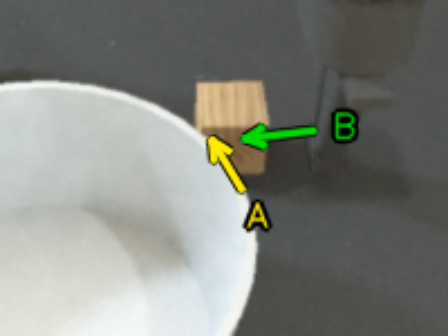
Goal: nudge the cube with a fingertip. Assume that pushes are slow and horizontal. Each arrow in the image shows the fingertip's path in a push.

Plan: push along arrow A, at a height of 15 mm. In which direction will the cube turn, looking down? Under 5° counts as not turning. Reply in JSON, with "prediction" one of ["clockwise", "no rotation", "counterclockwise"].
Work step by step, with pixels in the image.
The push goes from (241, 189) to (212, 140).
In the image, it goes mostly up.
The center of mass is at (230, 128).
The push's line passes left of the center of mass.
Pushing up, left of the center of mass, turns it clockwise.
Answer: {"prediction": "clockwise"}
